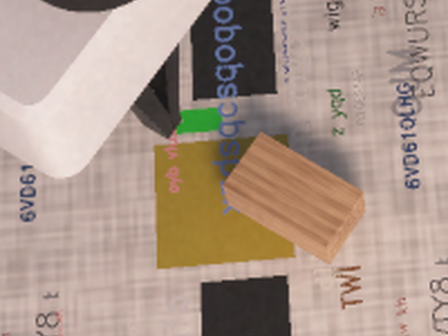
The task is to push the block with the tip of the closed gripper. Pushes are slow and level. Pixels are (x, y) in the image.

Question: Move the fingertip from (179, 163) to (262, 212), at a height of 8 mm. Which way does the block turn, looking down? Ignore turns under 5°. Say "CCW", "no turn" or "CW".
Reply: CCW
